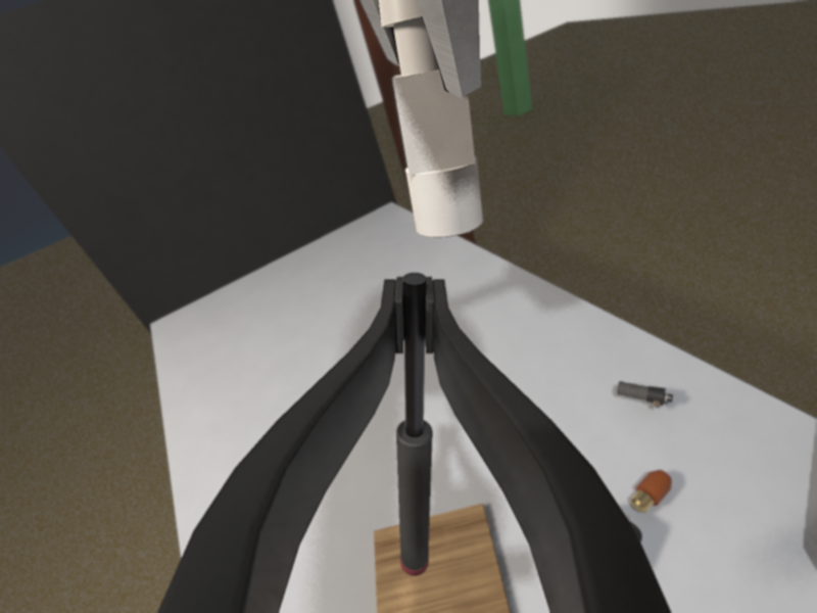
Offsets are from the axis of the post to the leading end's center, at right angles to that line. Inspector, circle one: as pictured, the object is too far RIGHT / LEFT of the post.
Right

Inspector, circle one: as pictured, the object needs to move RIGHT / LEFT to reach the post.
Left

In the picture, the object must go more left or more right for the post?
More left

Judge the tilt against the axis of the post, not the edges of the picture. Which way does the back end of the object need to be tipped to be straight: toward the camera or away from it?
The back end needs to be tipped toward the camera.

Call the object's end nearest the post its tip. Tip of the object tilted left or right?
Right

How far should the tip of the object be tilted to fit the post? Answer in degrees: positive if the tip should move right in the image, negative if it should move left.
-10°

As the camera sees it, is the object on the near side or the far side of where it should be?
the far side

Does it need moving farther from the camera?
No.

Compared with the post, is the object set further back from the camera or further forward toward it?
Further back
